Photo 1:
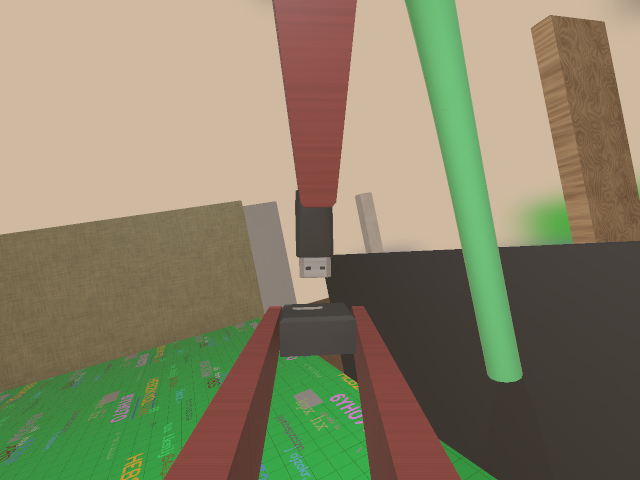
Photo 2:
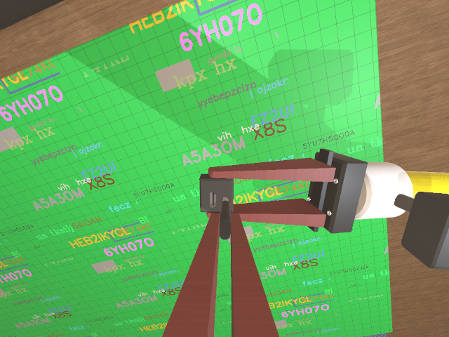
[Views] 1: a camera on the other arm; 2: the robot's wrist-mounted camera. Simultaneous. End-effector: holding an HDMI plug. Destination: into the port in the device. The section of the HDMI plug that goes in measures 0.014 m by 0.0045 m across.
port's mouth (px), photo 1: (307, 308)
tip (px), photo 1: (315, 277)
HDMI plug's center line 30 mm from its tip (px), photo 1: (313, 209)
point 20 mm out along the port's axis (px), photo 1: (307, 266)
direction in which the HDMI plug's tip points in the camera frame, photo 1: [0.02, 1.00, 0.00]
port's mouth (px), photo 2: (213, 200)
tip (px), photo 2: (225, 204)
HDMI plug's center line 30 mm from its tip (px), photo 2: (225, 223)
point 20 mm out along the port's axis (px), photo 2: (211, 210)
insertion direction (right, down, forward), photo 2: [0.02, -0.27, 0.96]
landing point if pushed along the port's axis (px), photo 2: (225, 197)
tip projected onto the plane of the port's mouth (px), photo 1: (315, 313)
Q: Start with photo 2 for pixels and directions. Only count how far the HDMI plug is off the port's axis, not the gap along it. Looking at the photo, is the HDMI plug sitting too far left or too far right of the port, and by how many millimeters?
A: Too far right, 11 mm
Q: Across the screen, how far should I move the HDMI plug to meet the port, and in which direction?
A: 11 mm to the left
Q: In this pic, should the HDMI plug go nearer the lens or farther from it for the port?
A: Farther
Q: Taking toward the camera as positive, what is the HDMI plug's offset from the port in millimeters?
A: 4 mm
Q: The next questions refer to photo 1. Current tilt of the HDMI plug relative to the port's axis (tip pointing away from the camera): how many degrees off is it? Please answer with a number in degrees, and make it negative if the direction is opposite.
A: 0
